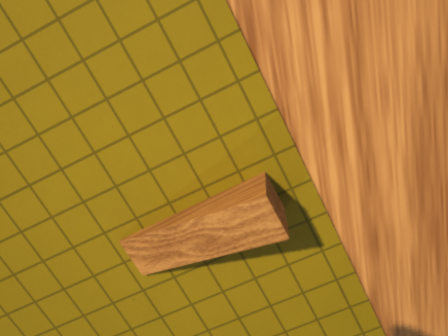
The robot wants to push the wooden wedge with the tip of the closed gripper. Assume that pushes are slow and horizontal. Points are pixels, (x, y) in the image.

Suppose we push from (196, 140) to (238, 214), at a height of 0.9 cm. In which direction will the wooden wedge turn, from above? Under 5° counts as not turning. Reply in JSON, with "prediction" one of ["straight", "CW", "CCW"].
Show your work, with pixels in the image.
In the image, it goes mostly down.
The center of mass is at (219, 224).
The push's line passes right of the center of mass.
Pushing down, right of the center of mass, turns it clockwise.
Answer: {"prediction": "CW"}
